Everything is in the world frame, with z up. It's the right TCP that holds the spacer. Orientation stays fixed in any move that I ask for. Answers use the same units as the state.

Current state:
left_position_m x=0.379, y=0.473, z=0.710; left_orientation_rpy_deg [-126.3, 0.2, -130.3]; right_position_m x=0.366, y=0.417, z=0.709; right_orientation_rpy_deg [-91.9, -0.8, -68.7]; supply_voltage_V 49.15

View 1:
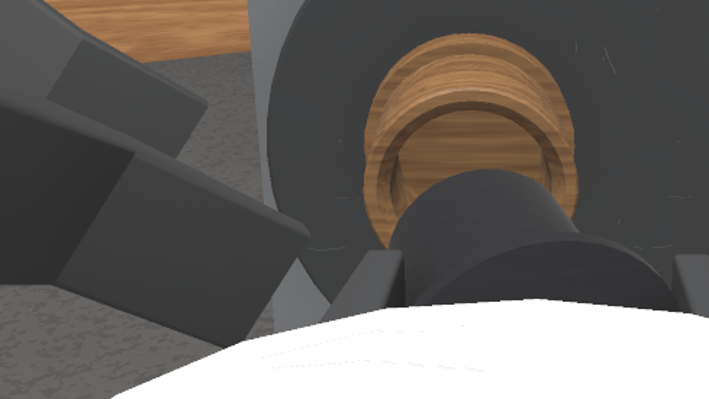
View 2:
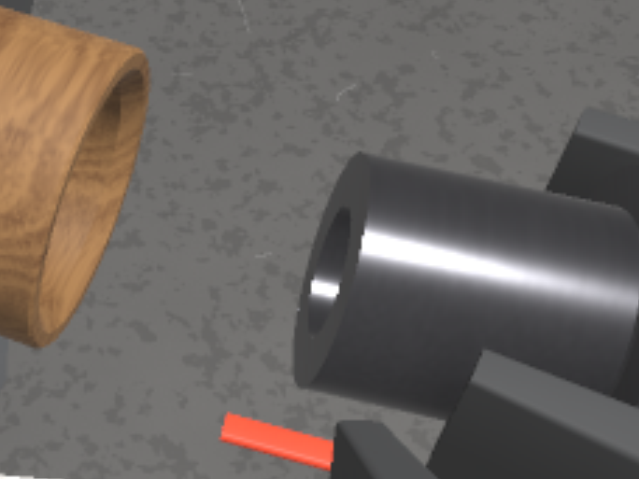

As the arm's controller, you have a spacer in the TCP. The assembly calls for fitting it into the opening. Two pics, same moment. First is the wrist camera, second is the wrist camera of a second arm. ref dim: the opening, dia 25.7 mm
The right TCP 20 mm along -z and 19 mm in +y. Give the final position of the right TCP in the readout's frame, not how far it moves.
x=0.366, y=0.436, z=0.689
